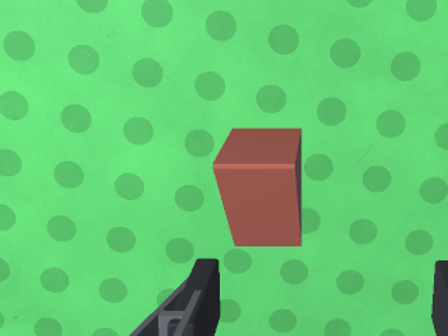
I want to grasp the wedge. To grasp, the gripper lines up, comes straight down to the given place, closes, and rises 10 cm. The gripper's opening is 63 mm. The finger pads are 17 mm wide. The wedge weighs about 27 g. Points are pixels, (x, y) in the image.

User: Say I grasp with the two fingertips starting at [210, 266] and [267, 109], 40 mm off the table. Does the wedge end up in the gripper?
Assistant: No.
